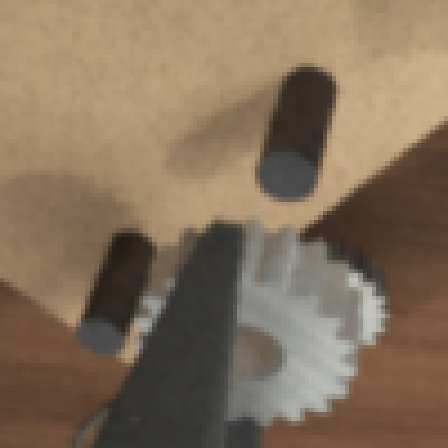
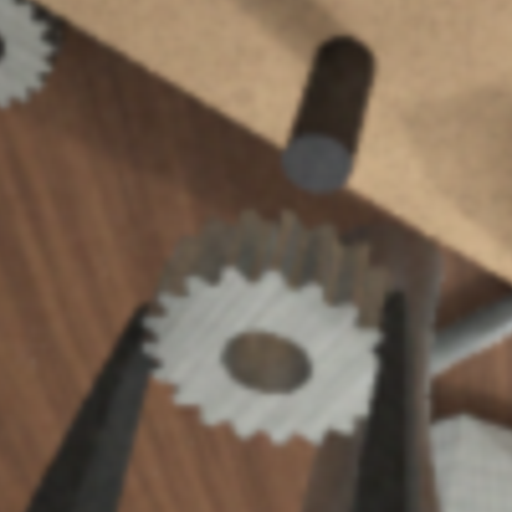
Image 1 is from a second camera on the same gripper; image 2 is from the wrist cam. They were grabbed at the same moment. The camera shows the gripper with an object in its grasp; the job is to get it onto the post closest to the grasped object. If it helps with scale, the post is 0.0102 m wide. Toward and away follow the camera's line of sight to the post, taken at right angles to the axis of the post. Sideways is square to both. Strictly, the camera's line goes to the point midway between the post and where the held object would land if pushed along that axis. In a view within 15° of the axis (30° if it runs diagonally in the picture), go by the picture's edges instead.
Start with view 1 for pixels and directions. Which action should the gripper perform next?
It's lined up and straight, so guide it straight on.
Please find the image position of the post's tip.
[286, 177]
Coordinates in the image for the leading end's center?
[256, 300]
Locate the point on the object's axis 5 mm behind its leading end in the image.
[250, 326]
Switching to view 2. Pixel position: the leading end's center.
[280, 303]
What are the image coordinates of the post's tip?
[317, 164]
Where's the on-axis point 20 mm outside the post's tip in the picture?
[292, 262]
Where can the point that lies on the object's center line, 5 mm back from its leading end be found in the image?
[273, 332]
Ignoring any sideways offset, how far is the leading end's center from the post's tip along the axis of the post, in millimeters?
27.3 mm
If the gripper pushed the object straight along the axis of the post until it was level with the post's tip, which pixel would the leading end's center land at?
[315, 164]
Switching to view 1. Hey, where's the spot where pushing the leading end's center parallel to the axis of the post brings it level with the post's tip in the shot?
[285, 178]
